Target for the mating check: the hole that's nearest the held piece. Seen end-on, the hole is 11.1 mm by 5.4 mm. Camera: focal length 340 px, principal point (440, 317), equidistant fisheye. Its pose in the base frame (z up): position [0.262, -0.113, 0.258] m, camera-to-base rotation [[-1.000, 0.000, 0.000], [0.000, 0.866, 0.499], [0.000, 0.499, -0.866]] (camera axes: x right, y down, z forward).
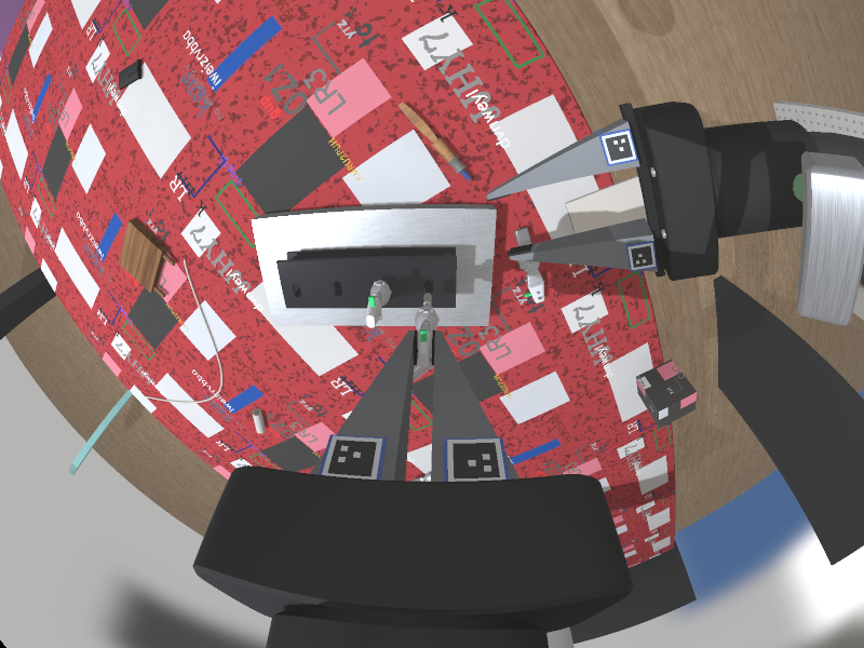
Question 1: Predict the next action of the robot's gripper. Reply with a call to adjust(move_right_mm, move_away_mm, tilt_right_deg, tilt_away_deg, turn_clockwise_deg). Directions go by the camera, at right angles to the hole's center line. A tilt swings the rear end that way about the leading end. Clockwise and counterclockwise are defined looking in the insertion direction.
adjust(0.0, 0.0, 0, 0, 0)

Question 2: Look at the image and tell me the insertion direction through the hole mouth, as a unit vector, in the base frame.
[0.00, 0.00, -1.00]

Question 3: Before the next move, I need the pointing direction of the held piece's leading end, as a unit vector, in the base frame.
[0.00, 0.00, -1.00]

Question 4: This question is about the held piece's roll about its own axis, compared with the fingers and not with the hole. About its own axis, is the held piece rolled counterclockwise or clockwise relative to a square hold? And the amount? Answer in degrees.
0°

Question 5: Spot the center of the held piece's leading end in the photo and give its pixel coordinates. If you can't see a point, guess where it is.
(427, 299)

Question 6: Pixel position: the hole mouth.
(428, 288)

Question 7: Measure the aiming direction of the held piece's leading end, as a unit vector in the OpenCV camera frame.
[0.00, -0.50, 0.87]

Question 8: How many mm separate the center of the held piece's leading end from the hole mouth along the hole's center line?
16.5 mm

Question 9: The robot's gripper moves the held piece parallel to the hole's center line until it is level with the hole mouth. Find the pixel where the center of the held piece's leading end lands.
(428, 288)

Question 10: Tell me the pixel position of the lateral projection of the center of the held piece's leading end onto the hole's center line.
(427, 299)
